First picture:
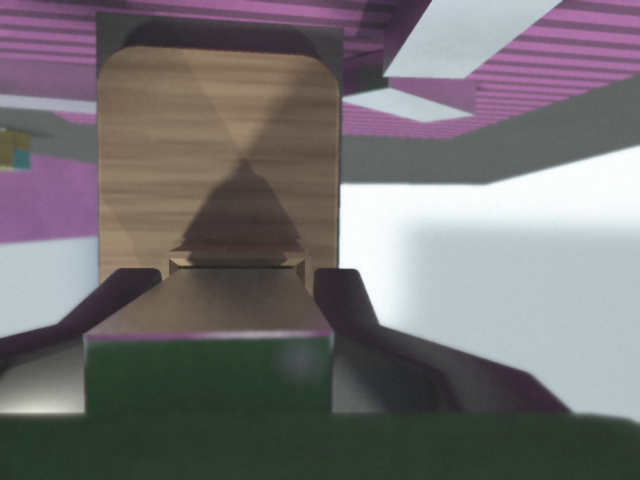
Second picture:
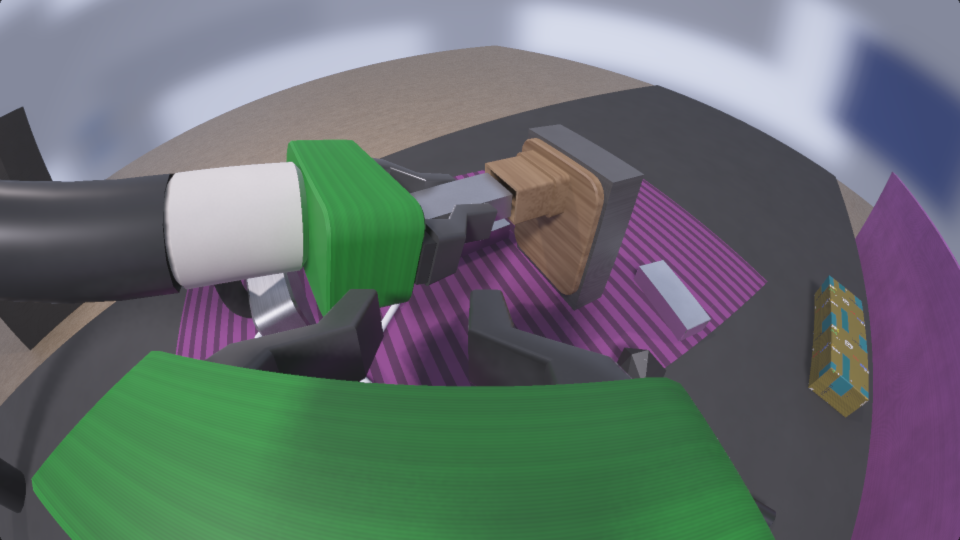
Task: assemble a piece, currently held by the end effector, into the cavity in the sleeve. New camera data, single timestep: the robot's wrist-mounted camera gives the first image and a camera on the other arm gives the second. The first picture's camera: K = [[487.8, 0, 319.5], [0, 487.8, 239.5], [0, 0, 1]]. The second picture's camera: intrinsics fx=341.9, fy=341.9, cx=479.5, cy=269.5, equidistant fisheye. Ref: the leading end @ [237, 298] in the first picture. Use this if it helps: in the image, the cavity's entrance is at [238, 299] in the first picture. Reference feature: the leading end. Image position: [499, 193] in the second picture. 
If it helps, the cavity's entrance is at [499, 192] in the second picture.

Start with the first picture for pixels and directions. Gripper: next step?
It's lined up and straight, so guide it straight in.
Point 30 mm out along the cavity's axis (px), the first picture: [231, 328]
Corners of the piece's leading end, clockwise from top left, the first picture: [182, 270], [291, 270], [290, 325], [182, 327]
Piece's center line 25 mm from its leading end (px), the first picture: [231, 320]
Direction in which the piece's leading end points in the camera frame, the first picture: [-0.13, -0.05, 0.99]
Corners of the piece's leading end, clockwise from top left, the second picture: [488, 173], [512, 194], [511, 215], [488, 192]
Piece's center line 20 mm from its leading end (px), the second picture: [468, 202]
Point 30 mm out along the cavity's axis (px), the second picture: [451, 206]
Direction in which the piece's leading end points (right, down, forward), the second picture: [0.88, -0.33, 0.34]
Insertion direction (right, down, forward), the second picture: [0.88, -0.32, 0.34]
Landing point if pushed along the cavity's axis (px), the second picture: [499, 193]
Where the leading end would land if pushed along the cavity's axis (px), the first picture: [237, 298]

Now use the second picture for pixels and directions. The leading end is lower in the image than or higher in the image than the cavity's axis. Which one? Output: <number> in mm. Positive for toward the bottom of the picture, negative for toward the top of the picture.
0

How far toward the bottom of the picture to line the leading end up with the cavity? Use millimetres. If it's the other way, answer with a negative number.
0
